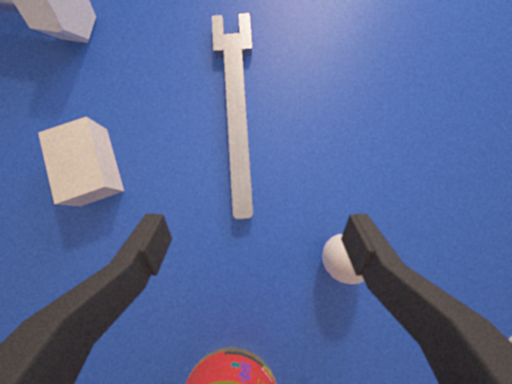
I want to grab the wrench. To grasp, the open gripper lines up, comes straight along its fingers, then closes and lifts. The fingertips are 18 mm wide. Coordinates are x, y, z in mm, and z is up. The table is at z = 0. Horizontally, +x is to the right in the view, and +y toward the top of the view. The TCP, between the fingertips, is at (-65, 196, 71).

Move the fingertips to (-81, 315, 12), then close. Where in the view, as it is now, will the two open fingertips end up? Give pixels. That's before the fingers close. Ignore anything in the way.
(186, 89) and (288, 89)

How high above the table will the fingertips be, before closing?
12 mm

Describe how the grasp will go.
It's held firmly, and lifts cleanly.

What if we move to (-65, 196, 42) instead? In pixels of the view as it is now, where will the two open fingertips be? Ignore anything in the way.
(187, 225) and (325, 225)

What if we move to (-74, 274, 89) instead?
(144, 65) and (331, 65)

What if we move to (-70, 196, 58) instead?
(168, 226) and (325, 226)

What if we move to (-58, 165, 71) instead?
(178, 291) and (362, 292)

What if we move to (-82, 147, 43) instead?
(155, 306) and (302, 307)

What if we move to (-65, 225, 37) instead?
(191, 183) and (321, 183)

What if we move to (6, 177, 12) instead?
(288, 250) and (404, 250)

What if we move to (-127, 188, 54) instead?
(75, 239) and (227, 240)
